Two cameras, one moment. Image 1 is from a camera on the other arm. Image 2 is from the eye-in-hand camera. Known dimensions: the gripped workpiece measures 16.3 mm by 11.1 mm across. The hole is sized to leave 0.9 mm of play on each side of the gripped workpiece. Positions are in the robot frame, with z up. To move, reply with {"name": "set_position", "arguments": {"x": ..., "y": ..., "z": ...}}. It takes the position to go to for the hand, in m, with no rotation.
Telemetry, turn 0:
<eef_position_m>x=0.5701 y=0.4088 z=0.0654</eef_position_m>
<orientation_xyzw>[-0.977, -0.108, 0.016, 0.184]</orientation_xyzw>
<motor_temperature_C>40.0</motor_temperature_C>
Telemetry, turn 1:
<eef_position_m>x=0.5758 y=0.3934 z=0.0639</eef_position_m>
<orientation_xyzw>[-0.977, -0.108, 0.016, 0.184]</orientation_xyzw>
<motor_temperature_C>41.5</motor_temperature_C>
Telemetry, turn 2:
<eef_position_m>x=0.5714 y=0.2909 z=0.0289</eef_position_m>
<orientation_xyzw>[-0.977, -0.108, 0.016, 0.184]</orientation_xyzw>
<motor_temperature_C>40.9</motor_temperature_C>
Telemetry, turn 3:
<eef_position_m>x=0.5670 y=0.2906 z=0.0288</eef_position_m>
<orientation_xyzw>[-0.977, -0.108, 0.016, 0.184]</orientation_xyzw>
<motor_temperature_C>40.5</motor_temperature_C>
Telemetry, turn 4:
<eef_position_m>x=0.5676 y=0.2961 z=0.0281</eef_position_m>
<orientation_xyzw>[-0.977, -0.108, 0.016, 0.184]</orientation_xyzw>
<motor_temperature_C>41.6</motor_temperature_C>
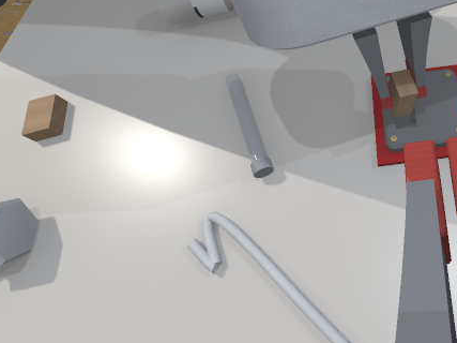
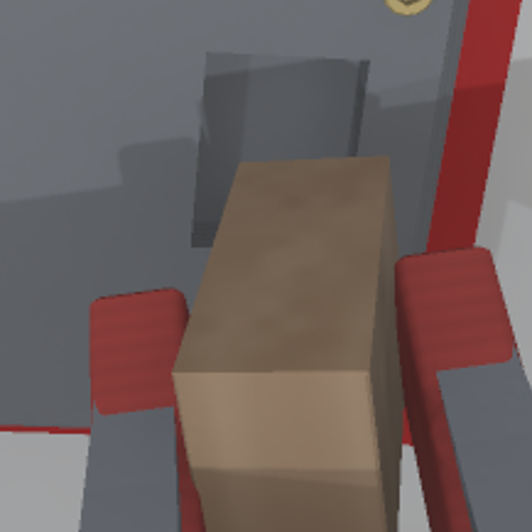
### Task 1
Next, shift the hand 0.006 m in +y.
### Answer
{"name": "set_position", "arguments": {"x": 0.5676, "y": 0.3021, "z": 0.0281}}

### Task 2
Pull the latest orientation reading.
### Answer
[-0.977, -0.108, 0.016, 0.184]

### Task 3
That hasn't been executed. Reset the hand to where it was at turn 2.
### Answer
{"name": "set_position", "arguments": {"x": 0.5714, "y": 0.2909, "z": 0.0289}}
